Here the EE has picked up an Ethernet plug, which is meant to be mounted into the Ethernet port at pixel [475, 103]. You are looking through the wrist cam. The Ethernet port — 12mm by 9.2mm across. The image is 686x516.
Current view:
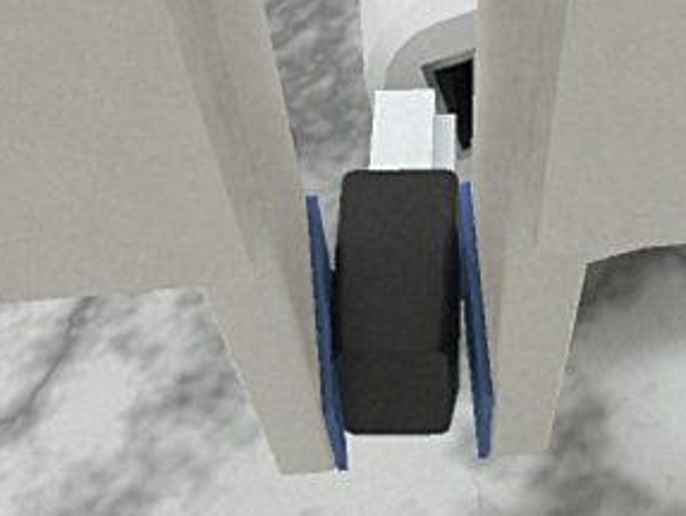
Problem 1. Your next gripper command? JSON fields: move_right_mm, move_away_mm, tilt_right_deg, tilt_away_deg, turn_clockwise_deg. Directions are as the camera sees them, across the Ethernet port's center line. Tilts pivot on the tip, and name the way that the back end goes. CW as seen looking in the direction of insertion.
{"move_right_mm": 8.3, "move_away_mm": 0.5, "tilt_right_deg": 5, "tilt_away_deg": 1, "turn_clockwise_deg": -15}
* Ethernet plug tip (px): [408, 132]
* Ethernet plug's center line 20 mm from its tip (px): [401, 248]
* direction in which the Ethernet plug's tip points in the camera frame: [0.02, -0.81, 0.58]
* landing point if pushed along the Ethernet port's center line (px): [405, 109]
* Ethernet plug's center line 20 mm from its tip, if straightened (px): [419, 249]
